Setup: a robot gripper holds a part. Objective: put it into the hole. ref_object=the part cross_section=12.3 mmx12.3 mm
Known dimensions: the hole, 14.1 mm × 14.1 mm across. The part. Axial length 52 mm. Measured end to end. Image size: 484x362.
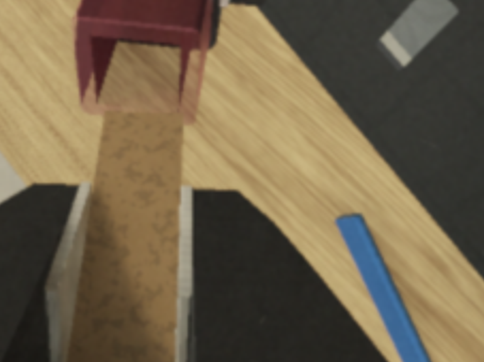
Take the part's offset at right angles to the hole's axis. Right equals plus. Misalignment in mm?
4 mm
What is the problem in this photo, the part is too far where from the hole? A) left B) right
B
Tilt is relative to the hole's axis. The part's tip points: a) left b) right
a
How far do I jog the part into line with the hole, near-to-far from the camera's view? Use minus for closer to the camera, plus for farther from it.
-7 mm
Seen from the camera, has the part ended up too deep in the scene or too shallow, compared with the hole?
Too deep
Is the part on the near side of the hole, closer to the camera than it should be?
No
